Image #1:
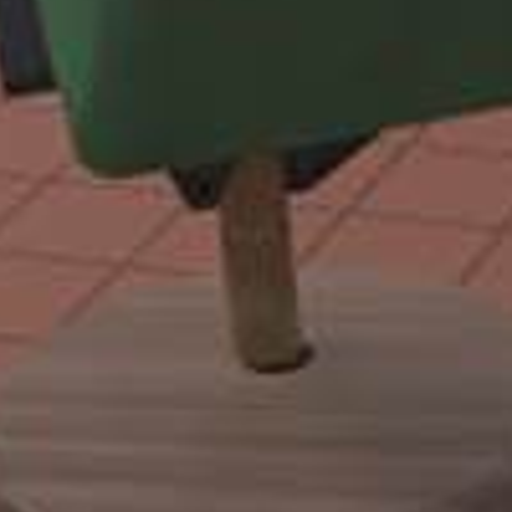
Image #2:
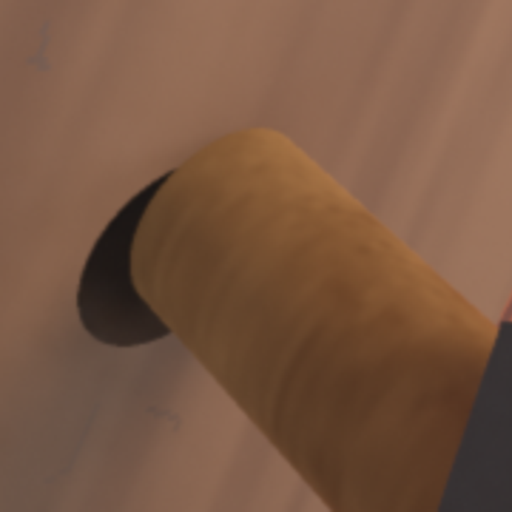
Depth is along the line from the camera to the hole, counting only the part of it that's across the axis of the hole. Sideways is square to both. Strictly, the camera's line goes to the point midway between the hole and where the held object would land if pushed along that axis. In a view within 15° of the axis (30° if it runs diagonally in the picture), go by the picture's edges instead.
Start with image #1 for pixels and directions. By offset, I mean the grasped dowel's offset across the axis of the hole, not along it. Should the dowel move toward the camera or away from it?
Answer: toward
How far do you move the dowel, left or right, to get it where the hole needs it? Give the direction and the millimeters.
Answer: 1.6 mm right
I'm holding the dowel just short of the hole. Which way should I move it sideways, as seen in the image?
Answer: Right.
